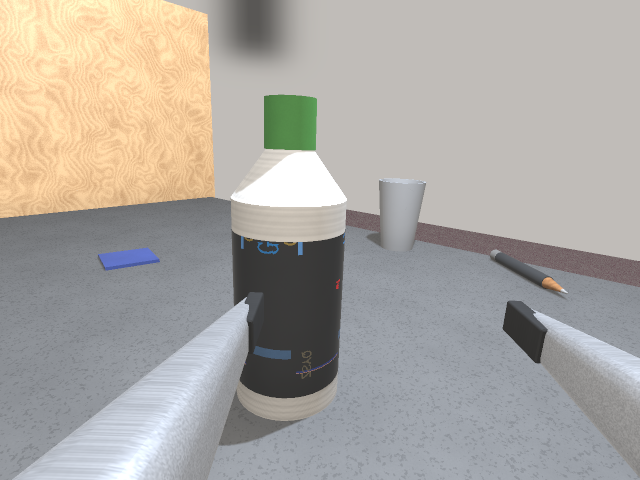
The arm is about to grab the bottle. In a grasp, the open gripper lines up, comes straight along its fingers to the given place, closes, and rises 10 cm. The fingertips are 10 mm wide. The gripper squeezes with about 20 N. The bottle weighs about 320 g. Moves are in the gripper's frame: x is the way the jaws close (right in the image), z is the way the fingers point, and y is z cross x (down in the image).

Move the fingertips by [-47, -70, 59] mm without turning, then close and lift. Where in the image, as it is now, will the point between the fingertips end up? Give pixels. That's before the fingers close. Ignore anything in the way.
[282, 127]

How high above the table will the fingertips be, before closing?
159 mm

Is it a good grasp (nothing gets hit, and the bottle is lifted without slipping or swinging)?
No

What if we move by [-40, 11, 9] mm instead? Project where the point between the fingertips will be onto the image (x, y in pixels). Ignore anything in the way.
[285, 322]

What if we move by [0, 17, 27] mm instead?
[372, 317]
